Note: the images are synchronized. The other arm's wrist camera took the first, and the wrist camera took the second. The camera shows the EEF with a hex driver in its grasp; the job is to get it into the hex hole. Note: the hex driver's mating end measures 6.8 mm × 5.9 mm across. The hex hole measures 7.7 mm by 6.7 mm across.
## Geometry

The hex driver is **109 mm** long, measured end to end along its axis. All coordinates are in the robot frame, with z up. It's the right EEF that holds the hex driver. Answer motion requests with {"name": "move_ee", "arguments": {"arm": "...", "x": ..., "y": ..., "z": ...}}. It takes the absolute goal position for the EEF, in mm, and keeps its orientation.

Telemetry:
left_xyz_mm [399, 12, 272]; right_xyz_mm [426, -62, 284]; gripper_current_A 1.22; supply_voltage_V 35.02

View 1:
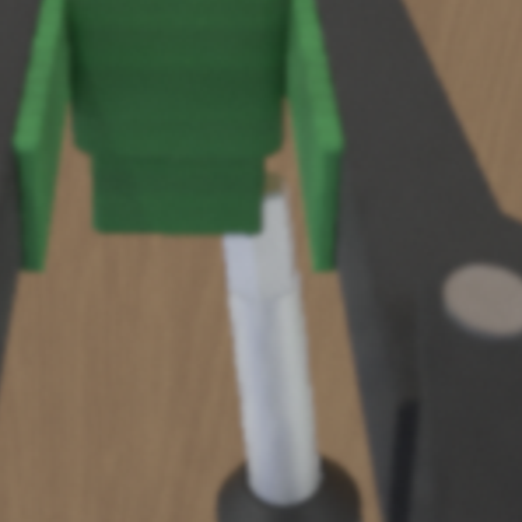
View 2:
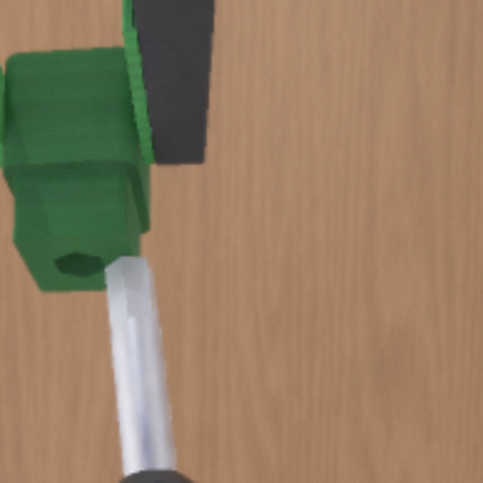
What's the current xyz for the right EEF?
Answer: [426, -62, 284]
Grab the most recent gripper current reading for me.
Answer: 1.22 A
